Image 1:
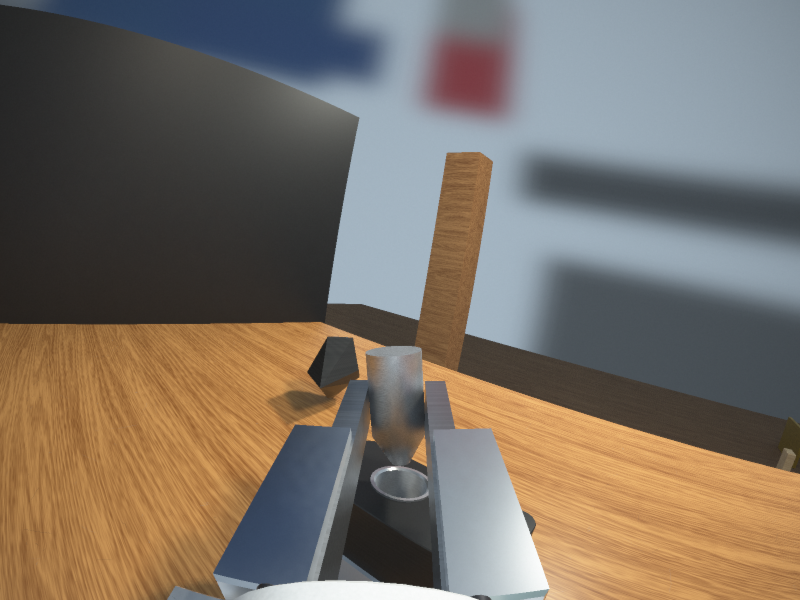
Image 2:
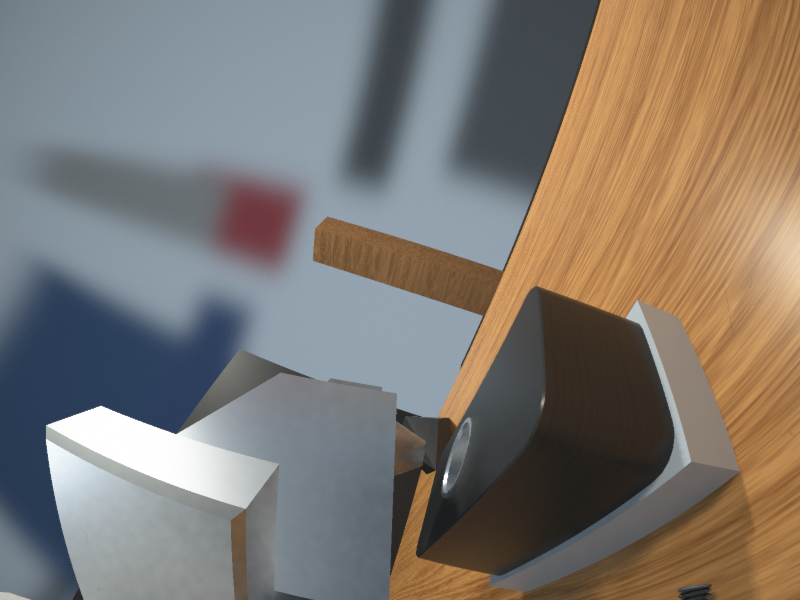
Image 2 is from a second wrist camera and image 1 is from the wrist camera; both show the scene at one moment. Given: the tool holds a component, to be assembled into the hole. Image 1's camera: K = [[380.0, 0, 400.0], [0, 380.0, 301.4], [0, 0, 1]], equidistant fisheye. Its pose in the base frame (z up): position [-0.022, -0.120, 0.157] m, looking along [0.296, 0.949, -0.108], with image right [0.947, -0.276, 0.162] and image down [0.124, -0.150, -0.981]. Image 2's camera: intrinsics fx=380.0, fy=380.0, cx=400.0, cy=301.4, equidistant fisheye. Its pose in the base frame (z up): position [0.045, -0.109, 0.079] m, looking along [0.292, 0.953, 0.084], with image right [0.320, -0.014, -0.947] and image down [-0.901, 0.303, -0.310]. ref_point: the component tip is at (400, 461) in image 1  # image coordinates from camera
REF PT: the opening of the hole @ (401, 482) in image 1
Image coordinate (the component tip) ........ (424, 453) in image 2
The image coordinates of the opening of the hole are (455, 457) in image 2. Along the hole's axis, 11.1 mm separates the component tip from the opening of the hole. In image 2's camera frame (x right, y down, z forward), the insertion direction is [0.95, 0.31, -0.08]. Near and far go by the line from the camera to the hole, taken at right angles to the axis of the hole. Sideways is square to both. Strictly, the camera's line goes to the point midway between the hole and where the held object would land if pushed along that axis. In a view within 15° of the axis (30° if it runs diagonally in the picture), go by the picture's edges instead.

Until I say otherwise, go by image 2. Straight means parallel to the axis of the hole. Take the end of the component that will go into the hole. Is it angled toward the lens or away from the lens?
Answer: Toward the lens
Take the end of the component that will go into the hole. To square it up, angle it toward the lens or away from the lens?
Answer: Away from the lens
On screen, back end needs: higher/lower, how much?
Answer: Higher, 10.8°
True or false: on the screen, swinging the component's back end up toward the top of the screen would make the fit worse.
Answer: False
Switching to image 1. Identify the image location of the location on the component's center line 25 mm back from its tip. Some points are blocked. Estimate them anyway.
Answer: (397, 412)
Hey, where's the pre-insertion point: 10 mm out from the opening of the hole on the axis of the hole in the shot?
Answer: (405, 465)
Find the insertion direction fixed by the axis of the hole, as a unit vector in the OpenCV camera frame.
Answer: [-0.16, 0.98, 0.11]
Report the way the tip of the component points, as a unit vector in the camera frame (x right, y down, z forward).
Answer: [0.06, 1.00, 0.06]
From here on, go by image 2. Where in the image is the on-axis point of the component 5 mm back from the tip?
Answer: (410, 451)
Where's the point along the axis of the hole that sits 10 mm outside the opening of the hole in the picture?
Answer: (429, 449)
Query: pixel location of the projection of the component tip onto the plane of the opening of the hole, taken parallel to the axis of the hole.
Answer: (453, 462)
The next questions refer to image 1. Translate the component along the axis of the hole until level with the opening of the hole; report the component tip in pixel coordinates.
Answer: (396, 480)
